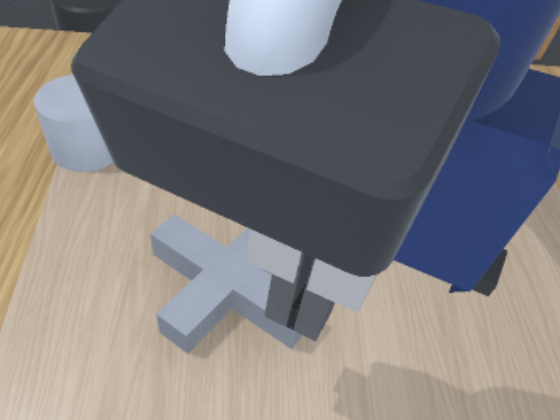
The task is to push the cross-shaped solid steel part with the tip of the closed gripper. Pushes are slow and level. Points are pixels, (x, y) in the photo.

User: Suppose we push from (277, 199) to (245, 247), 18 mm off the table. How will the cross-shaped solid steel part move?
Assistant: It slides along with almost no turn.
